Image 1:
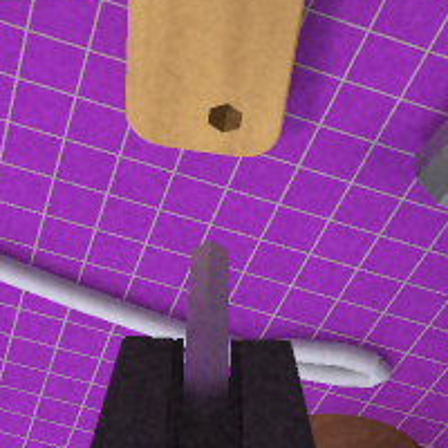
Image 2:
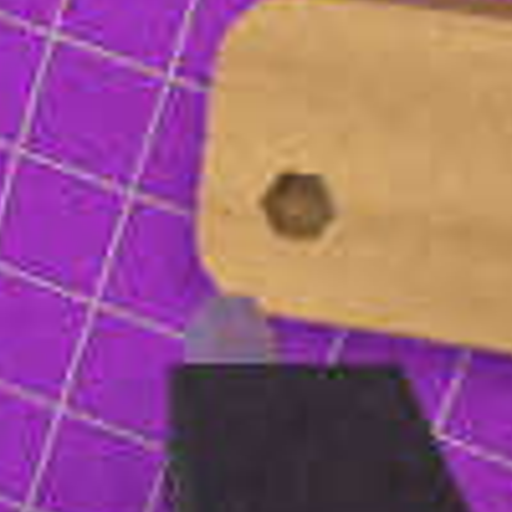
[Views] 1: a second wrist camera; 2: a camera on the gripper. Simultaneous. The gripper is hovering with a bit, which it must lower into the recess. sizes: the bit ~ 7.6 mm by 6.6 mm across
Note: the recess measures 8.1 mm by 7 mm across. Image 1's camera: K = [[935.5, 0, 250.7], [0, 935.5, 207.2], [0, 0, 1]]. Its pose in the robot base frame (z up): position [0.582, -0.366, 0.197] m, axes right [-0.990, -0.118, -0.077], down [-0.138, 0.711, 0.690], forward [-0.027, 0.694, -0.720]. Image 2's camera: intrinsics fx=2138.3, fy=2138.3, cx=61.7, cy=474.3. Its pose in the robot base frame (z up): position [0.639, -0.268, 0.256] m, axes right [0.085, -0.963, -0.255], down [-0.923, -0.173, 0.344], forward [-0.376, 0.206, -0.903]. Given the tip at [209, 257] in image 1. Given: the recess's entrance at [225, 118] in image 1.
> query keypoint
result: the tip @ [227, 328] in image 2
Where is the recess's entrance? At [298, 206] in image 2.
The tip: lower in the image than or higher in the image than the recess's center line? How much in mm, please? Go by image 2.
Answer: lower, 1.2 mm
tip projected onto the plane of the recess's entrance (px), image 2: [300, 217]
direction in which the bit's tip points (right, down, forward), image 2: [0.00, -0.44, 0.90]
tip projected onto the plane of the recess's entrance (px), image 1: [230, 117]
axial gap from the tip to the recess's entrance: 40.3 mm
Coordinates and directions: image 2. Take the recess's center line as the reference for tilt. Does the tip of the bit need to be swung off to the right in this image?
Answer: Yes.
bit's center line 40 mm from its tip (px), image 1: [205, 407]
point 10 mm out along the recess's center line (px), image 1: [220, 149]
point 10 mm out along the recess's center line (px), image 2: [282, 229]
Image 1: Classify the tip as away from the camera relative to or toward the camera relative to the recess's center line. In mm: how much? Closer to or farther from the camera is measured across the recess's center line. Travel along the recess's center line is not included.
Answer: toward, 0.4 mm
